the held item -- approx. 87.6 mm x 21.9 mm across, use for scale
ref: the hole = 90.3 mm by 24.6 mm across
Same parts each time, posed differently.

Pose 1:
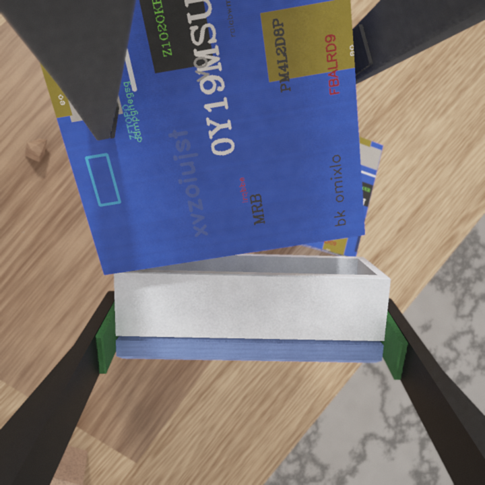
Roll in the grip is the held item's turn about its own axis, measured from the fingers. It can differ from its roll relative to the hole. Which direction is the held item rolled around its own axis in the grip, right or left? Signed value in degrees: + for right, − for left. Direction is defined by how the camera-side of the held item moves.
-23
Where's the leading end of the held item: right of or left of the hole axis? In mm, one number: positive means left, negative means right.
7
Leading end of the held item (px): (233, 243)
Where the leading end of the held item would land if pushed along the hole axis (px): (232, 271)
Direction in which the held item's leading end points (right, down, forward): [0.16, 0.92, 0.35]

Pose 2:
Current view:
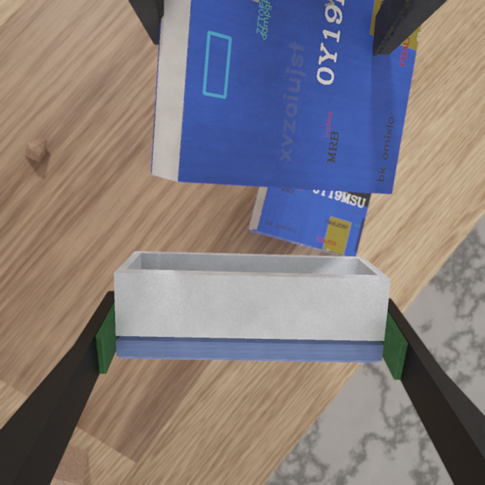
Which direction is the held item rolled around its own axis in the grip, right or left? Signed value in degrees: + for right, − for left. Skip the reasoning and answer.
30
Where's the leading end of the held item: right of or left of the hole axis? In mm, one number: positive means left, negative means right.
-10
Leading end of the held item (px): (283, 185)
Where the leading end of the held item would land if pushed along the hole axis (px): (278, 272)
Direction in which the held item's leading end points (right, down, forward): [-0.10, 0.98, 0.19]

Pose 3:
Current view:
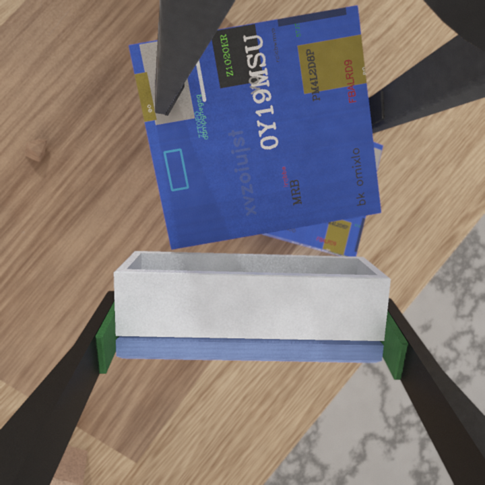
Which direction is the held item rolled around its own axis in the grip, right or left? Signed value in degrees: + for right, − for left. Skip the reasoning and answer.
-20
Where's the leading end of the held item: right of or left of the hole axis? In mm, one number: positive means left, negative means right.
-8
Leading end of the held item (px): (273, 227)
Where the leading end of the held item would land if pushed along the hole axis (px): (272, 250)
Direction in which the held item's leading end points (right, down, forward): [0.17, 0.97, 0.18]

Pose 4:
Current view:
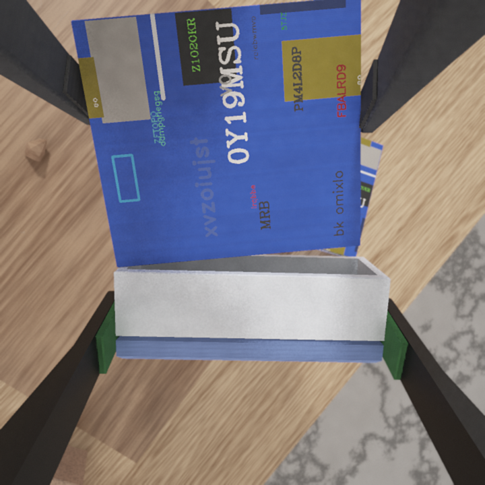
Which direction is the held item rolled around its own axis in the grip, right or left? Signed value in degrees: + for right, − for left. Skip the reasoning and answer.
8
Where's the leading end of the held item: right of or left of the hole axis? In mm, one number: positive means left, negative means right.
5
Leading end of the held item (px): (238, 246)
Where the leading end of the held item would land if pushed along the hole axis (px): (237, 263)
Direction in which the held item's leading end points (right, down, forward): [0.08, 0.95, 0.31]

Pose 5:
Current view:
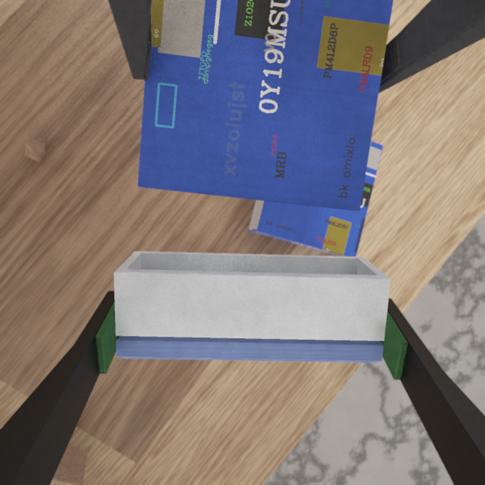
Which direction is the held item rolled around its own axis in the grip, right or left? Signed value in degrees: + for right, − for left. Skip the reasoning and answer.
-14
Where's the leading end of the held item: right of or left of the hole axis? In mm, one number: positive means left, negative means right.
2
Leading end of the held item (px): (248, 197)
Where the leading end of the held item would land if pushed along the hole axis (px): (247, 252)
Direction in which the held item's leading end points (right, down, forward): [-0.11, 0.98, 0.17]
